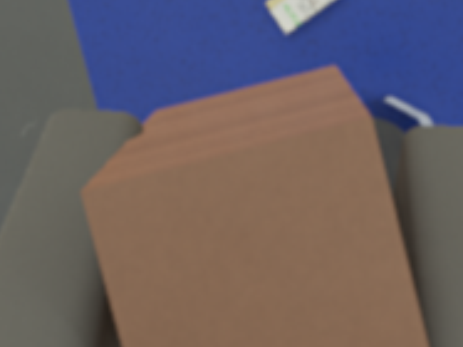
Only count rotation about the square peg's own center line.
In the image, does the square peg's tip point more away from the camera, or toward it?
away
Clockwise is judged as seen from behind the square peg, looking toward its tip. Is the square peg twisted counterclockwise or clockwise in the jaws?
counterclockwise
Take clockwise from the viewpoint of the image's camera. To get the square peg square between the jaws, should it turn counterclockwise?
no
